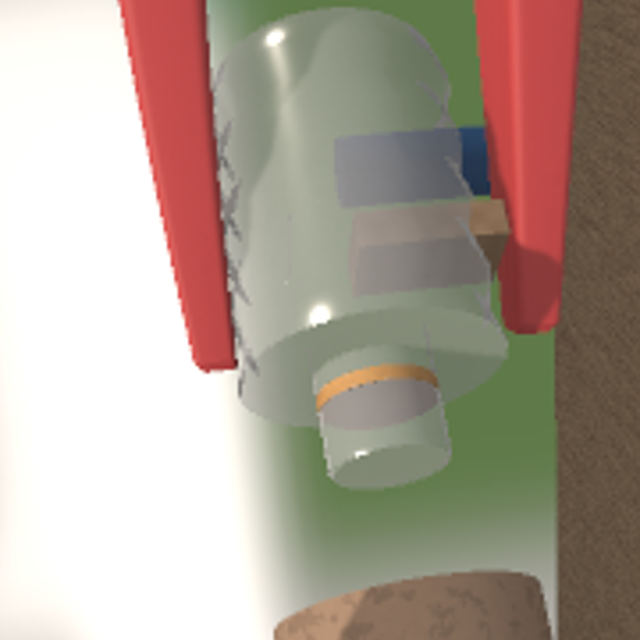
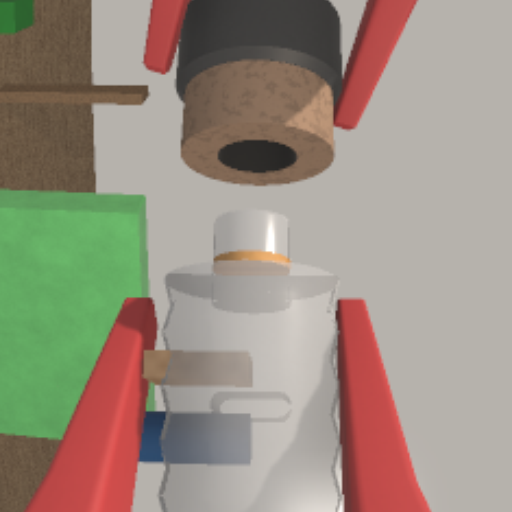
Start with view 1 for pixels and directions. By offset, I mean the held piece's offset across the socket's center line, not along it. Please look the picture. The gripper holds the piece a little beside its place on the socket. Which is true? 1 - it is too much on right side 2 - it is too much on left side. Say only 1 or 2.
1
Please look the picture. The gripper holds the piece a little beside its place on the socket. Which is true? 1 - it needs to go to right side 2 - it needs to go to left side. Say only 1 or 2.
2
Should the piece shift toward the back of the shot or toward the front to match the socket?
Toward the back
